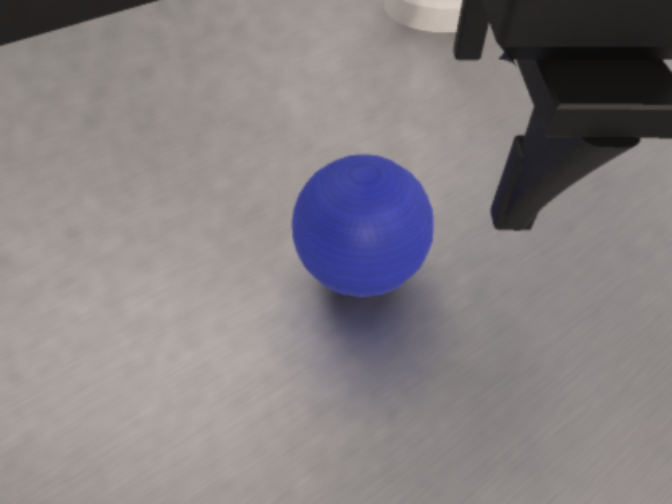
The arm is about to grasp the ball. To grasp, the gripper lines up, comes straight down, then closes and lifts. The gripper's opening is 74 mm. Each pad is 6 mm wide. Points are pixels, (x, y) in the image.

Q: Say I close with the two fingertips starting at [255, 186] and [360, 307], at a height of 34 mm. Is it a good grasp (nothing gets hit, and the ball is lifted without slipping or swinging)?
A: No.
